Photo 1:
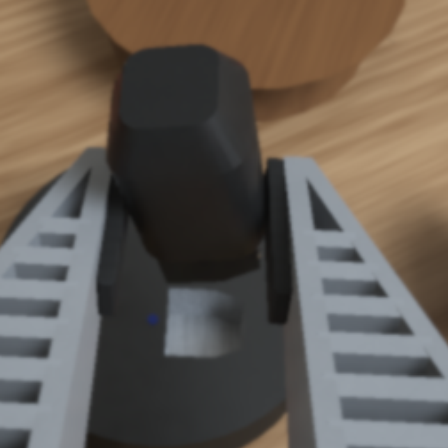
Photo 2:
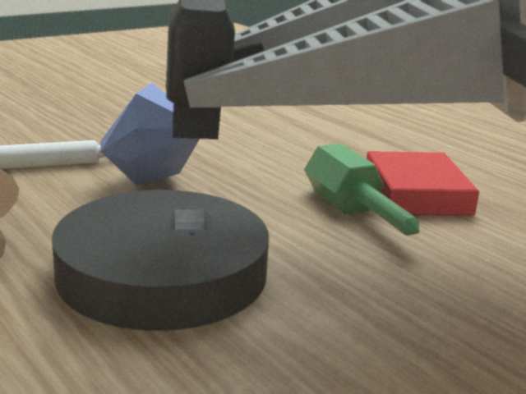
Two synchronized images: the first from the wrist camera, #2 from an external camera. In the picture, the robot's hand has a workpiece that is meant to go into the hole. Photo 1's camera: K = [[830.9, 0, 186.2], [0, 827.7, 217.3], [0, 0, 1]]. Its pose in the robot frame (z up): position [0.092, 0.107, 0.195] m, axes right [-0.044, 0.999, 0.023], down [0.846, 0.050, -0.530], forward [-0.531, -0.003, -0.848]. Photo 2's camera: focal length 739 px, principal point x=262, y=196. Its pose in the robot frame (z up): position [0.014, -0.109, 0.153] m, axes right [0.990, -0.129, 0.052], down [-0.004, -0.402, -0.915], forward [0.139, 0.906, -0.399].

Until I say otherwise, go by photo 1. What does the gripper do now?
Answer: Tilt the workpiece's upper end 10° to the right and 3° away from the viewer, pivoting on its bottom. Shift the workpiece 0.8 mm away from the viewer. Then push it straight in.
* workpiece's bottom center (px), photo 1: x=214, y=243
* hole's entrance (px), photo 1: x=206, y=322
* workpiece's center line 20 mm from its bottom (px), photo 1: x=195, y=176
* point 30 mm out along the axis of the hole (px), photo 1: x=214, y=244
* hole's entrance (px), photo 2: x=190, y=219
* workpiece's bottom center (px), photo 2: x=194, y=127
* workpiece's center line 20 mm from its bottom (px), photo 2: x=198, y=68
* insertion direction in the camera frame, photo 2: [-0.05, 0.92, 0.40]
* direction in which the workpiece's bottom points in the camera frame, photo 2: [-0.11, 0.82, 0.55]
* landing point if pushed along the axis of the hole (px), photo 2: x=193, y=219
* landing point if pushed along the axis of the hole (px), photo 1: x=206, y=326
